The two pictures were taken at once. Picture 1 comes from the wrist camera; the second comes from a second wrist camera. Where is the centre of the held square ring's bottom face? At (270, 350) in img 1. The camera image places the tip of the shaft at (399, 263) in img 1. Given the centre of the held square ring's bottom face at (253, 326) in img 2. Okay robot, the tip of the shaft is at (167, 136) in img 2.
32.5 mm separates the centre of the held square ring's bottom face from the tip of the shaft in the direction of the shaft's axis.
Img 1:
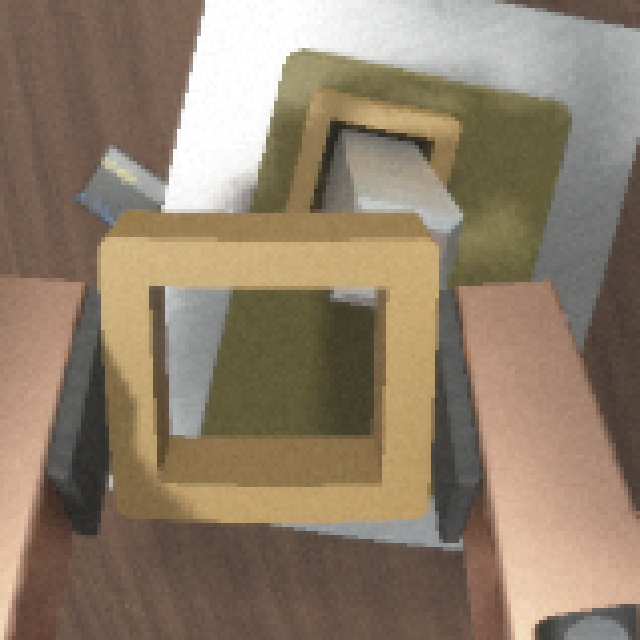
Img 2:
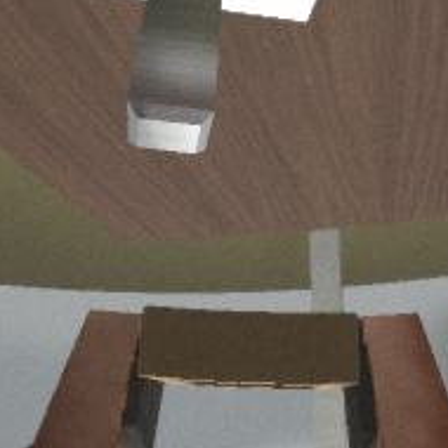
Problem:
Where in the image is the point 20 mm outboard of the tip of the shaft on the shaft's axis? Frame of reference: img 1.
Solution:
(418, 318)

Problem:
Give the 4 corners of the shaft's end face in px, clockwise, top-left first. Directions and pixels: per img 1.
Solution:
(369, 218), (448, 233), (429, 307), (350, 293)

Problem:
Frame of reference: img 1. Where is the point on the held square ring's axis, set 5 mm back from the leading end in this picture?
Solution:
(269, 371)

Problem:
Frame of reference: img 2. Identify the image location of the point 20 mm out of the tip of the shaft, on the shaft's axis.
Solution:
(156, 245)

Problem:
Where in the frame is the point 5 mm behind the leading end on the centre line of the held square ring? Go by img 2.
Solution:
(252, 357)

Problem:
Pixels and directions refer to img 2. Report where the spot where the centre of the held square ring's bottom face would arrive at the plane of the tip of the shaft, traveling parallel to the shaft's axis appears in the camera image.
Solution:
(255, 142)

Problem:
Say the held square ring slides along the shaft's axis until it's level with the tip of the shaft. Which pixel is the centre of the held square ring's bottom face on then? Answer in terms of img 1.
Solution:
(279, 253)

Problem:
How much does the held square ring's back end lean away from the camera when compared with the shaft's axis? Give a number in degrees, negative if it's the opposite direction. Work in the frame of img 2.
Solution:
0

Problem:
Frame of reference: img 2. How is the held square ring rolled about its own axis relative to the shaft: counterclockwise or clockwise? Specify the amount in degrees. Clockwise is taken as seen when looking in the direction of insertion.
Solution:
12 deg counterclockwise

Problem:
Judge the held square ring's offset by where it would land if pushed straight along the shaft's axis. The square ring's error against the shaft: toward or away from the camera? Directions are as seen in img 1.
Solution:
Toward

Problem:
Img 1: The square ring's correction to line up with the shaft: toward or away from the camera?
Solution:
Away
